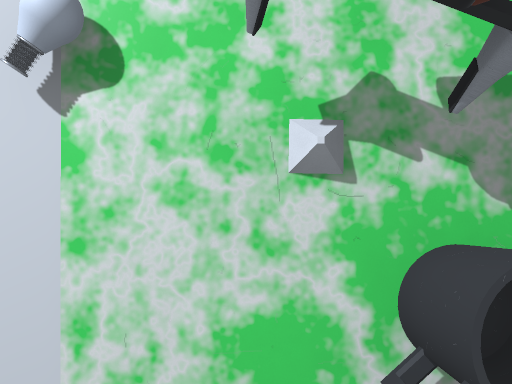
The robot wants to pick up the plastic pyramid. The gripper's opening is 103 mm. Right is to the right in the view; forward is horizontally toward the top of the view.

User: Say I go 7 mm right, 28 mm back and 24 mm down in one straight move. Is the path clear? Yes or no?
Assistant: Yes
